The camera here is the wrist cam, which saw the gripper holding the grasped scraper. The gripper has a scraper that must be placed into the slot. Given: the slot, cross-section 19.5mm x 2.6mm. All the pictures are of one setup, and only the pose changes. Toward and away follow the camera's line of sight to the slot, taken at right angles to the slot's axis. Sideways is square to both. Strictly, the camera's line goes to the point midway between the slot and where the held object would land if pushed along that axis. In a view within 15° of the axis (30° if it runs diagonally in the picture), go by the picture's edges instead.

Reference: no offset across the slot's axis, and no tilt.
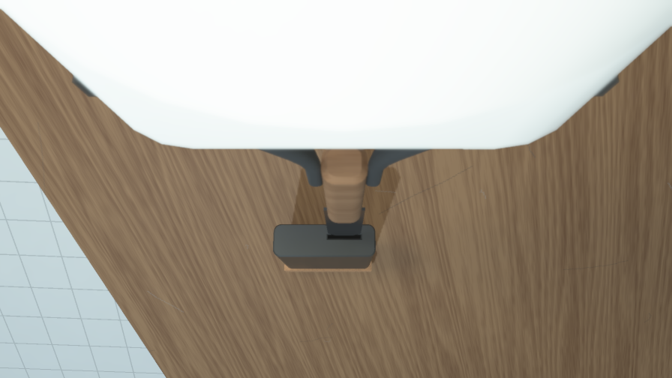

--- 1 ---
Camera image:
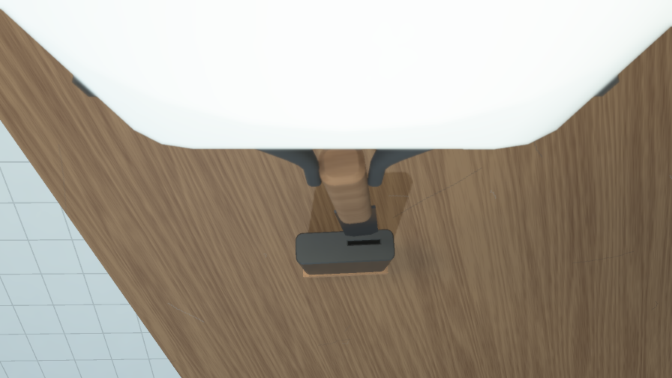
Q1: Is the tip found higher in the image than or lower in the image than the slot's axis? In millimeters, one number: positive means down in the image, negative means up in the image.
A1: -1
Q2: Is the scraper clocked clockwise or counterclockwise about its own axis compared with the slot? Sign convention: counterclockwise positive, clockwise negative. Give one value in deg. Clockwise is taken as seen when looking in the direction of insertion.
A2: +3
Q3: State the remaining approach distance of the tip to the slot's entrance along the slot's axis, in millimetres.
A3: Can't tell exactly from nearly end-on: about 3 to 32 mm. A look from the side would settle it.

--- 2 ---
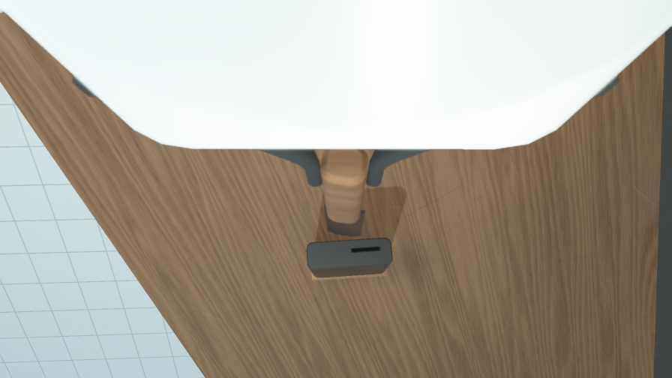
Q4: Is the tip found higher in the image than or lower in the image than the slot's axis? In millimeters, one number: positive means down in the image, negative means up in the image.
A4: +1
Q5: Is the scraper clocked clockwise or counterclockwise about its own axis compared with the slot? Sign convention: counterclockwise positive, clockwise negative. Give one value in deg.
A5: -13
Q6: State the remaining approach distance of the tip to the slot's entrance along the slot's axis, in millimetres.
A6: Can't tell exactly from nearly end-on: about 46 to 79 mm. A look from the side would settle it.

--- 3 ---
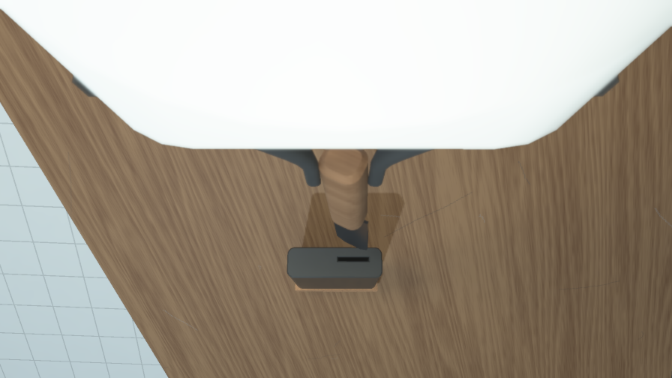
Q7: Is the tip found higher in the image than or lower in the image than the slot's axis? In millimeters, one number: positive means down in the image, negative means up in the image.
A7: -3
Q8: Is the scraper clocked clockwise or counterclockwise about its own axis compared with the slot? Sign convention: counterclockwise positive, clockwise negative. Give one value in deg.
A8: -26
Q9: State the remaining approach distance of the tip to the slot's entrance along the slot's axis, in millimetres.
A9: Can't tell exactly from nearly end-on: about 16 to 47 mm. A look from the side would settle it.

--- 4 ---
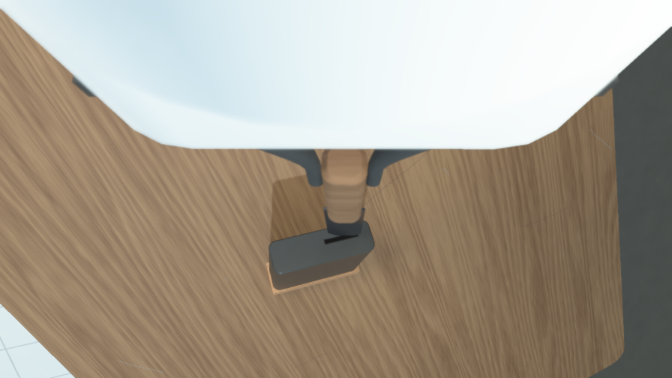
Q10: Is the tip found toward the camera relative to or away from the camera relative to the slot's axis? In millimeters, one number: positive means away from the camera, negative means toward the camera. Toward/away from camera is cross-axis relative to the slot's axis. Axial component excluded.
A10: +2
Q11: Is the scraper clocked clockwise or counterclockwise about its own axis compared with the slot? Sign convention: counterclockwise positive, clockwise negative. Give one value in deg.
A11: -17
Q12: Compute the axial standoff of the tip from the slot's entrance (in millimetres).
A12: 2 mm

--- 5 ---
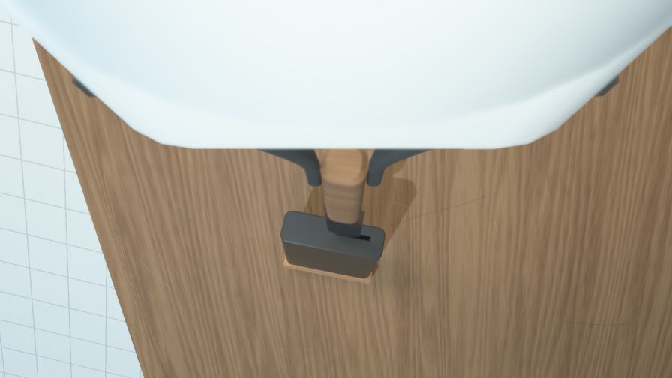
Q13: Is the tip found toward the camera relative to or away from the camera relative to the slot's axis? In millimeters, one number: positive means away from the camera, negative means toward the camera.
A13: -2
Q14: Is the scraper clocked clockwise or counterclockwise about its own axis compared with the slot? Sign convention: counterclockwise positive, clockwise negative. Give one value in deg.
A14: +1
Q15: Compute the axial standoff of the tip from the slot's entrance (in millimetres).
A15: 3 mm

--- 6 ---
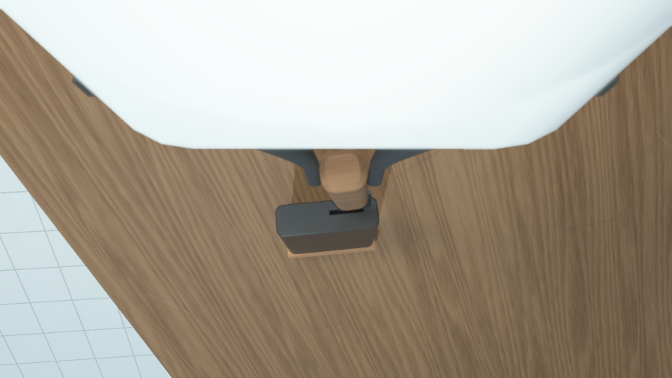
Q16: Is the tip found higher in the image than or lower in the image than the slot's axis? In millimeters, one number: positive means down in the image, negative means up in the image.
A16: -1
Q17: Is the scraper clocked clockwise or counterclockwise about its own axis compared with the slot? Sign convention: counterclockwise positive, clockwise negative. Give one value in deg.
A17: +2
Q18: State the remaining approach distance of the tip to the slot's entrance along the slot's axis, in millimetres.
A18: Can't tell exactly from nearly end-on: about 0 to 17 mm. A look from the side would settle it.

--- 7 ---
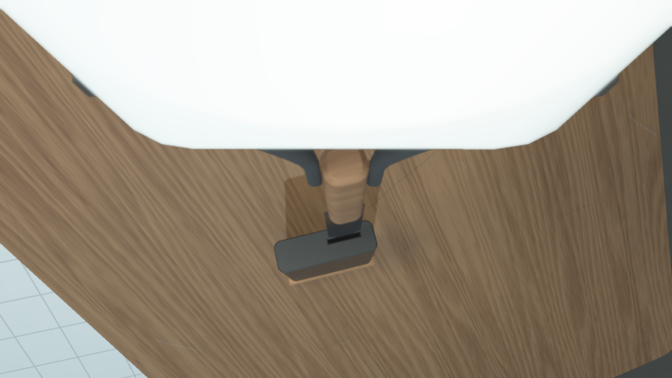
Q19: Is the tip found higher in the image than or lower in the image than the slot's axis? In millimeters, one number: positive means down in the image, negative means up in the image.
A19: 0
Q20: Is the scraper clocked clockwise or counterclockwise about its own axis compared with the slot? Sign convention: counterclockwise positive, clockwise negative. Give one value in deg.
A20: 0
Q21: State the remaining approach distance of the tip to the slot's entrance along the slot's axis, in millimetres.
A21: Can't tell exactly from nearly end-on: about 0 to 23 mm. A look from the side would settle it.
